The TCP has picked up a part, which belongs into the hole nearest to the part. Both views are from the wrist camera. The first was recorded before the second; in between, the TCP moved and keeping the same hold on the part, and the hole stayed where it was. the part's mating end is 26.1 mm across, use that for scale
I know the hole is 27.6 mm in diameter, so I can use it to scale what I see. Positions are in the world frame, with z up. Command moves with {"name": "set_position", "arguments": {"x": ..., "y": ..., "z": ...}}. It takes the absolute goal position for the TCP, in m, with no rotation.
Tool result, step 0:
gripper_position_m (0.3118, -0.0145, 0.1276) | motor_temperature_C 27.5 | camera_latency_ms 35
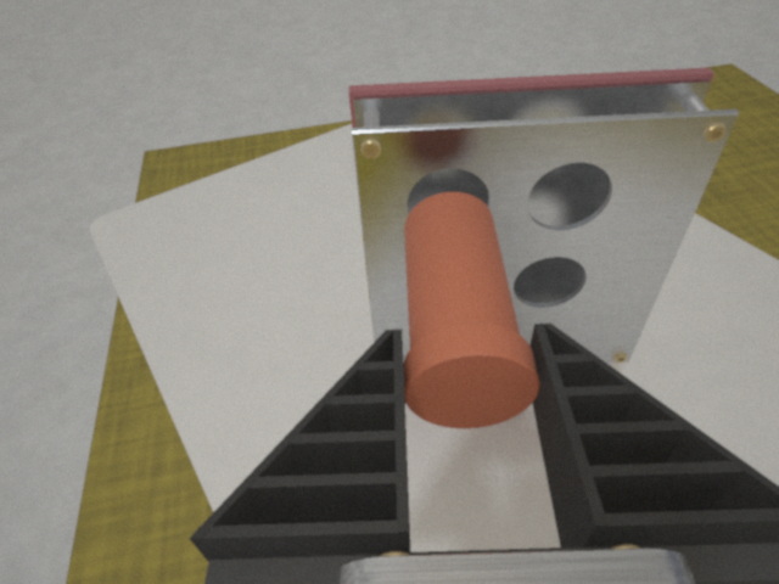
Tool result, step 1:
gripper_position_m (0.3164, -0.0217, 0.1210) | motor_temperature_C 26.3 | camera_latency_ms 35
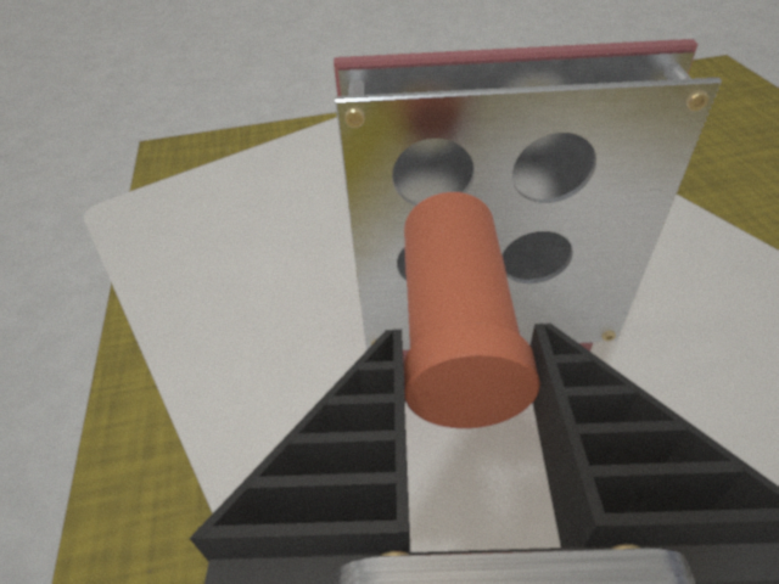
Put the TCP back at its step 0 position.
{"name": "set_position", "arguments": {"x": 0.3118, "y": -0.0145, "z": 0.1276}}
